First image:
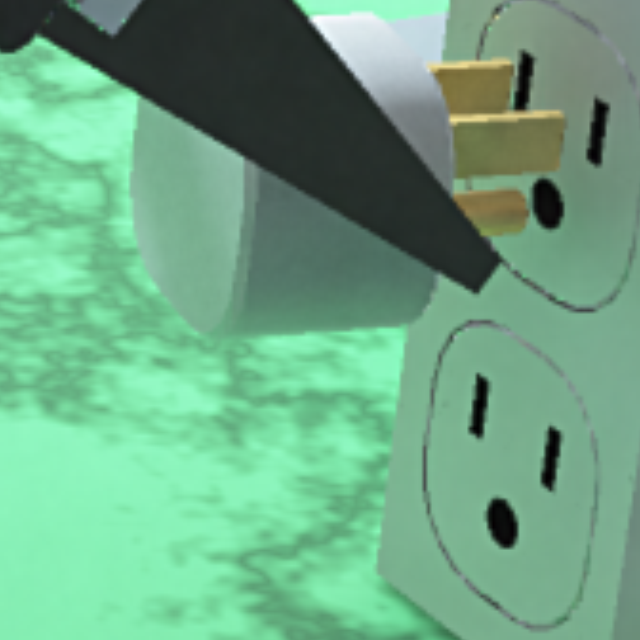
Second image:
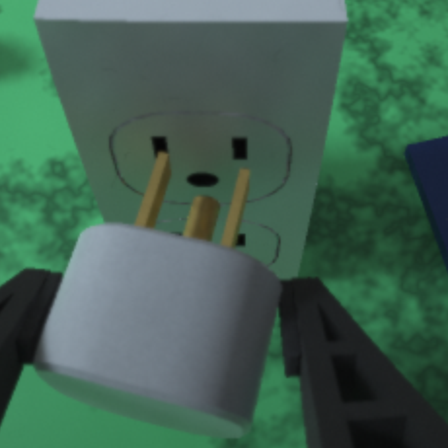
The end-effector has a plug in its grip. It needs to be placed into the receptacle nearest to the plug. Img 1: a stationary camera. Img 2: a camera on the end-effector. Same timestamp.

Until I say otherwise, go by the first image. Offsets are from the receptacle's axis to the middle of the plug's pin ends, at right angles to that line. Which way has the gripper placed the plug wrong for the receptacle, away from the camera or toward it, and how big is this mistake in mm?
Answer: Toward the camera, 1.1 mm.

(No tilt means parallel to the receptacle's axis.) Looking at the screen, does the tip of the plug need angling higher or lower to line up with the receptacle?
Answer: Higher

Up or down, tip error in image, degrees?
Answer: Down 7°

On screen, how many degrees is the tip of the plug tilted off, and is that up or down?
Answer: 7°, down

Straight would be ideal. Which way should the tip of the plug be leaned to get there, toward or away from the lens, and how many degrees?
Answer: Away from the lens, 10°
